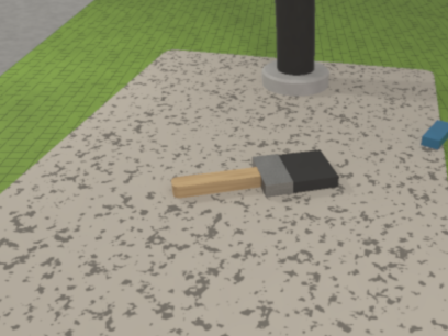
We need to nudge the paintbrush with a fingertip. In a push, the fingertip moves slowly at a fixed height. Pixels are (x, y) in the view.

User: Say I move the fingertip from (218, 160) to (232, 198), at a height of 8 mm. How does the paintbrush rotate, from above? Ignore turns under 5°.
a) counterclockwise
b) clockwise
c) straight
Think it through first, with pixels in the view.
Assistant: In the view, it goes mostly down.
The center of mass is at (269, 175).
The push's line passes left of the center of mass.
Pushing down, left of the center of mass, turns it counterclockwise.
Answer: a
